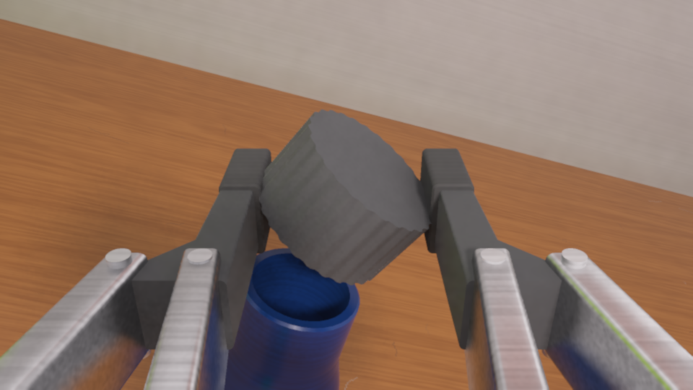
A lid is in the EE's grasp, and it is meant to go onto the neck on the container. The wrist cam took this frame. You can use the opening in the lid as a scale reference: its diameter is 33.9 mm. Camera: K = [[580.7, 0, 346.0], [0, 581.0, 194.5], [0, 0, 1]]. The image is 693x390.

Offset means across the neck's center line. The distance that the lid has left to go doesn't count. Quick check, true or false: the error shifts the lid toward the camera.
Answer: False
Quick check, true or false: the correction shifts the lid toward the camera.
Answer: True
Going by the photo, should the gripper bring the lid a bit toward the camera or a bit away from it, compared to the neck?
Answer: A bit toward the camera, 4.8 mm.
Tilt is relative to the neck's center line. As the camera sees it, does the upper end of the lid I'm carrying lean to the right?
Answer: Yes
